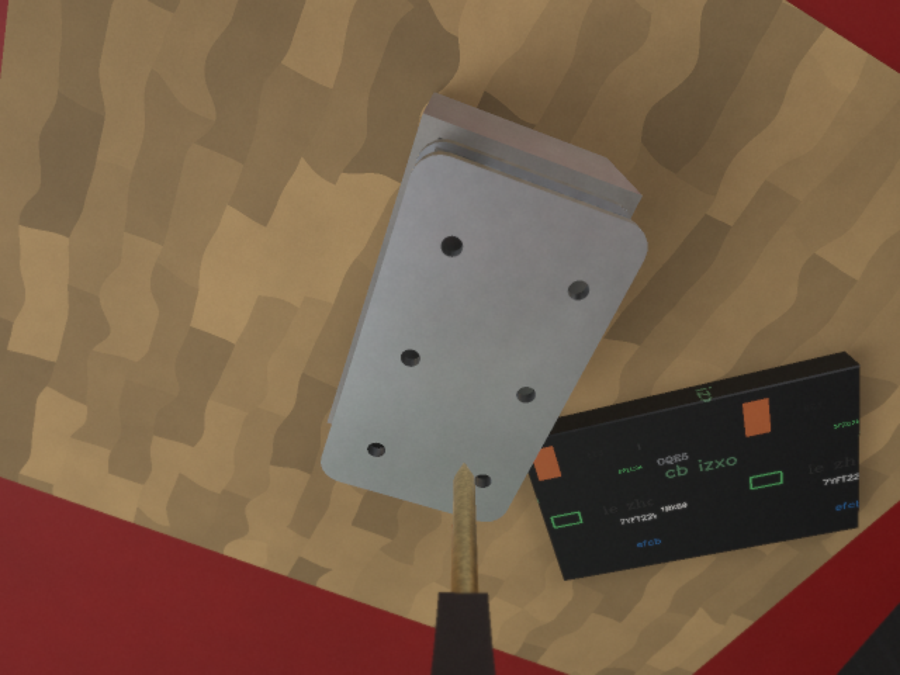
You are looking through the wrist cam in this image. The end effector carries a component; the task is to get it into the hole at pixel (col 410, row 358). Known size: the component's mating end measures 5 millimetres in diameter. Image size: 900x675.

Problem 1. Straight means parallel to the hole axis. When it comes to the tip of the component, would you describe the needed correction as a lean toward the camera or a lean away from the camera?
Toward

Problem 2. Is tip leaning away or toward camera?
away

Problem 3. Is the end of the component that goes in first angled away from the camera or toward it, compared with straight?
away

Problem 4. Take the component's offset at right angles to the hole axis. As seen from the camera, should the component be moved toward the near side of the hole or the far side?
near

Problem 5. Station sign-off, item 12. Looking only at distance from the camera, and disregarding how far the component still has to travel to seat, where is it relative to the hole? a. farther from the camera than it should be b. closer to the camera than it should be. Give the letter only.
a

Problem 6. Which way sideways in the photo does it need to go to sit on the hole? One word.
left

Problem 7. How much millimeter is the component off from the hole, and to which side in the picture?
16.4 mm to the right
